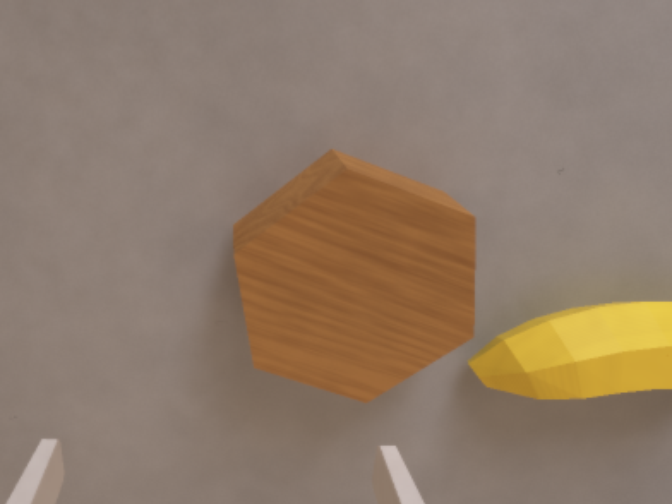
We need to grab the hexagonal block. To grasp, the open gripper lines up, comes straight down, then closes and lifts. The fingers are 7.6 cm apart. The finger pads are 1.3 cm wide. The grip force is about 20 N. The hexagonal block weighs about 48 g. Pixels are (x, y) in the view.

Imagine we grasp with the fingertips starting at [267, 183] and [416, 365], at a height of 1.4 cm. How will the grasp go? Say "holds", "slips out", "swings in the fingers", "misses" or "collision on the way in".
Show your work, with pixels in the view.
Way in: clear.
The fingers overlap it by 0.9 cm from their tips.
Width at the pads: 6.2 cm
Once gripped, the pads press on it head-on.
Weight: about 48 g
Center of mass: [349, 279], 0.1 cm horizontally from the middle of where it's gripped
The pads can hold that.
Answer: holds
